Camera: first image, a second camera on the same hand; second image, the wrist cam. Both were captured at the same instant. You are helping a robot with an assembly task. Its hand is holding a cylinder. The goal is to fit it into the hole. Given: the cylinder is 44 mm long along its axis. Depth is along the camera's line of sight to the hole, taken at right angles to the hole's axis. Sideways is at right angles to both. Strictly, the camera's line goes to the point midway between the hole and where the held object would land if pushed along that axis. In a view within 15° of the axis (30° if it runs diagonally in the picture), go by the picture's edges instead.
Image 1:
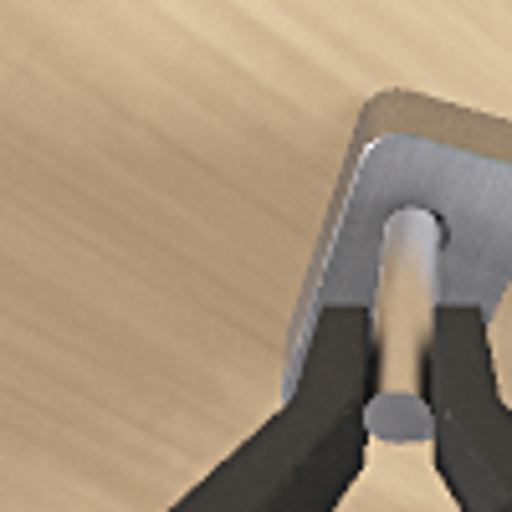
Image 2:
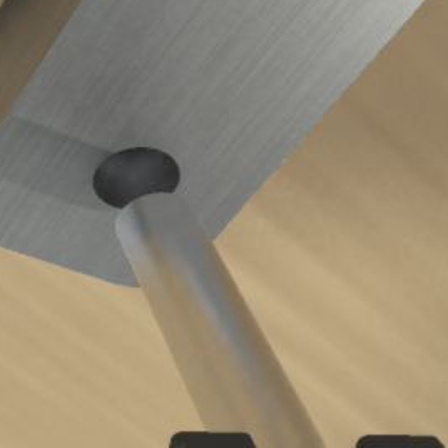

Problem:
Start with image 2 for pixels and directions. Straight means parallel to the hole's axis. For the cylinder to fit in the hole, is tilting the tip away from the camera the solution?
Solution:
Yes

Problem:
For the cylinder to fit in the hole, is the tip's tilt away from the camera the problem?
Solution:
No

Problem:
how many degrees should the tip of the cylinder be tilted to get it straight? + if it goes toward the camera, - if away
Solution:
-2°

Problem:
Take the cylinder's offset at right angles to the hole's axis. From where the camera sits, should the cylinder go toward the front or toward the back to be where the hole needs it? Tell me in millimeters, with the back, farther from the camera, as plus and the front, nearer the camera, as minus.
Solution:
-2.9 mm

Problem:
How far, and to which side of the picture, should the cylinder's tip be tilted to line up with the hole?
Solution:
4° to the right

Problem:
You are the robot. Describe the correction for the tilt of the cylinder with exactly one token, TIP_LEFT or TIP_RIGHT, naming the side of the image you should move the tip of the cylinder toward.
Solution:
TIP_RIGHT

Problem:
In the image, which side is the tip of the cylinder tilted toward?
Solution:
Left
